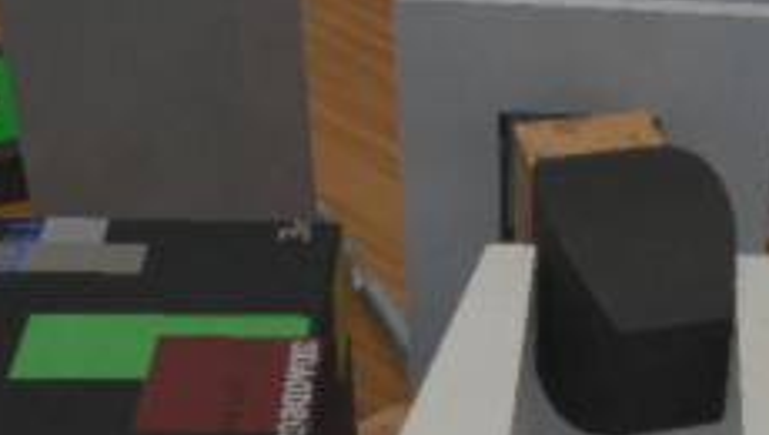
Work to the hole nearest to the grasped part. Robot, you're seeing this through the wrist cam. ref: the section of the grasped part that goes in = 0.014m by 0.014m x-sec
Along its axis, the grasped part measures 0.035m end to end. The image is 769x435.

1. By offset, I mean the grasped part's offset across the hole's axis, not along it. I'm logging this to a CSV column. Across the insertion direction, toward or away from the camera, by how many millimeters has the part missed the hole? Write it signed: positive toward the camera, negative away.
3

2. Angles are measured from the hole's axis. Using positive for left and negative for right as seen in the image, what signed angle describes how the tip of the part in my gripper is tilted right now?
16.8°

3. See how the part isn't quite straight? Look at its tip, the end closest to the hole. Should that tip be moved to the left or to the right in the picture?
Right
